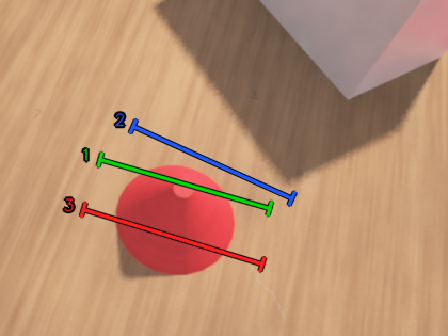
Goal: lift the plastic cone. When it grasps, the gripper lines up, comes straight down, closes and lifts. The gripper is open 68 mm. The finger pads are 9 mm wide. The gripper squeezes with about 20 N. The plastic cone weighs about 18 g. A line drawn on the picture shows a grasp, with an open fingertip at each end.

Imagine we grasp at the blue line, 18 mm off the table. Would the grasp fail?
Yes.
